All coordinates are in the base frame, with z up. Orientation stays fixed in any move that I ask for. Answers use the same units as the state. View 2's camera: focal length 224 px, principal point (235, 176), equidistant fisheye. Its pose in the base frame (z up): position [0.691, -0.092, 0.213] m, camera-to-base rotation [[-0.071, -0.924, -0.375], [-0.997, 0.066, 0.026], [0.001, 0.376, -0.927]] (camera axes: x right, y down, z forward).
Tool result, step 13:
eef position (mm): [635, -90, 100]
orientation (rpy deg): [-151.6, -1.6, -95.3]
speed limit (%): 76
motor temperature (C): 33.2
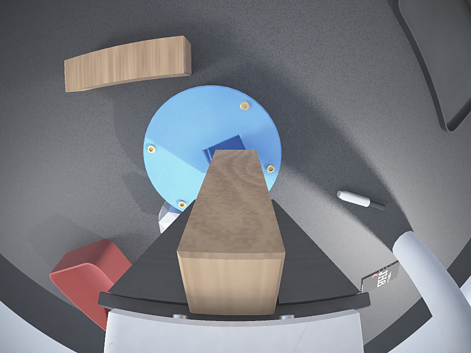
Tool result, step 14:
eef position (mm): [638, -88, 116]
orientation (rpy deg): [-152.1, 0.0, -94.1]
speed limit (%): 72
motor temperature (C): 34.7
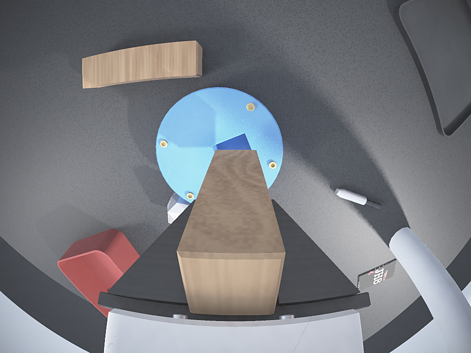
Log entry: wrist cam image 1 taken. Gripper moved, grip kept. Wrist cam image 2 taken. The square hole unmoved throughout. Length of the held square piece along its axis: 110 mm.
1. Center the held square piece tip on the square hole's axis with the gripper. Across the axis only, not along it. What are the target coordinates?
[640, -87, 116]
